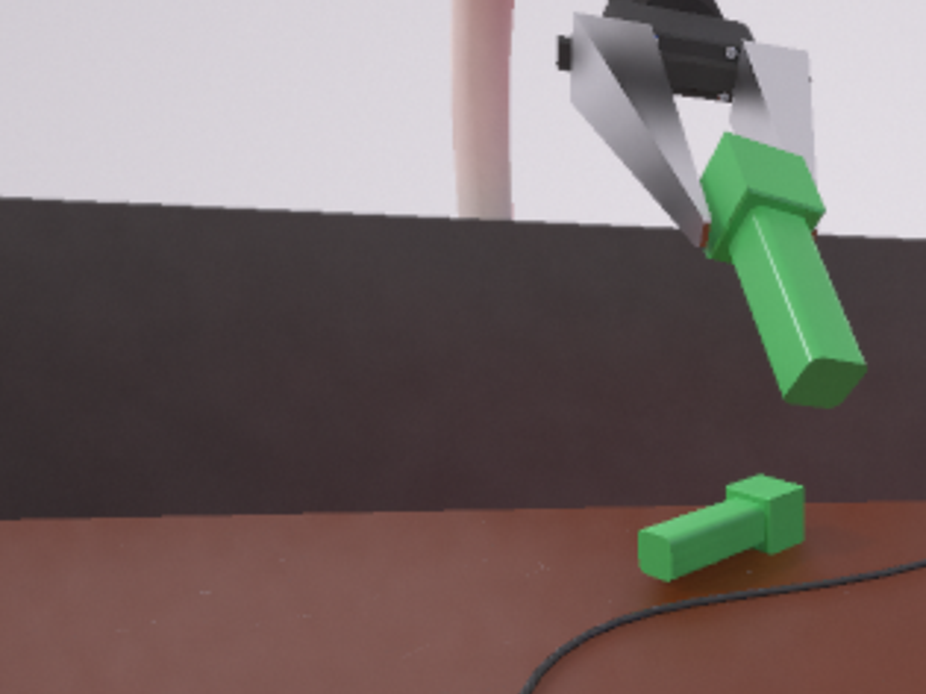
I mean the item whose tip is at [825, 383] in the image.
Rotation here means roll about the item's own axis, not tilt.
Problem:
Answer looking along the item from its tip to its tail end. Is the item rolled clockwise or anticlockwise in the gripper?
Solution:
Clockwise
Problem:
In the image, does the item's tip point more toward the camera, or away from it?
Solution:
Toward
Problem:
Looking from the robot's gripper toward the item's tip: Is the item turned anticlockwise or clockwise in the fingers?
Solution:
Anticlockwise
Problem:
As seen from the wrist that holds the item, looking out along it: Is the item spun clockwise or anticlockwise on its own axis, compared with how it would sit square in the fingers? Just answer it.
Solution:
Anticlockwise
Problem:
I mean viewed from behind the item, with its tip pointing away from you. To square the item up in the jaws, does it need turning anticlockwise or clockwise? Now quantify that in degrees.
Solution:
Clockwise, 15°
